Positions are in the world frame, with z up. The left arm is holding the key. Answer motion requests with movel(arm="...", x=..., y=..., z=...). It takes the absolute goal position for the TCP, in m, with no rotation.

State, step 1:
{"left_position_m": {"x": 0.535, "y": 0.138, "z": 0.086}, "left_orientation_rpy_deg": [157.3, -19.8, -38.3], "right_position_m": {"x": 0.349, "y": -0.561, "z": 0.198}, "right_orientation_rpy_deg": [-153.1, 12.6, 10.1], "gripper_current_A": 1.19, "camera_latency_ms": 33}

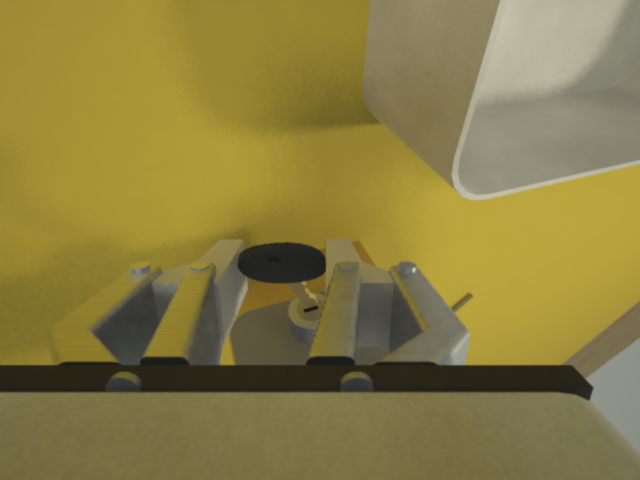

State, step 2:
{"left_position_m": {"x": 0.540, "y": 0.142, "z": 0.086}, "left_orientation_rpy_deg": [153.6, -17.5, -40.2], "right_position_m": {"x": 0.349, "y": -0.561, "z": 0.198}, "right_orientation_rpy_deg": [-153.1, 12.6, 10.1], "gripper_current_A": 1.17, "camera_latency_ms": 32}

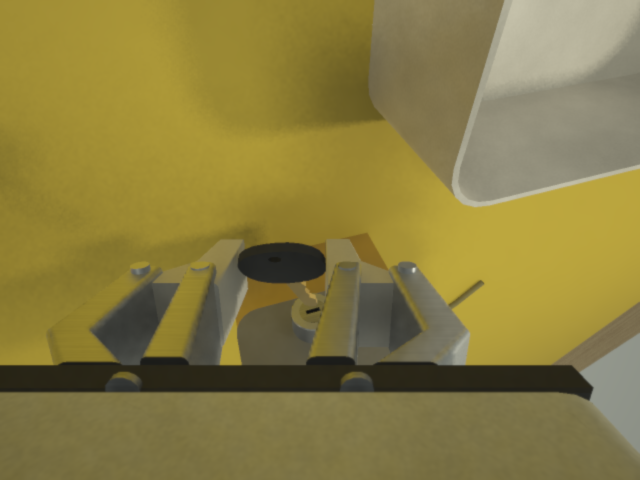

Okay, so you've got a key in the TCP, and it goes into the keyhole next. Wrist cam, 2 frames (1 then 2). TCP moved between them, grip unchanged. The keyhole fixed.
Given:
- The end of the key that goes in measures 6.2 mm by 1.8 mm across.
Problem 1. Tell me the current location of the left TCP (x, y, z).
{"x": 0.540, "y": 0.142, "z": 0.086}

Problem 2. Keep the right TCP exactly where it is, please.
movel(arm="right", x=0.349, y=-0.561, z=0.198)
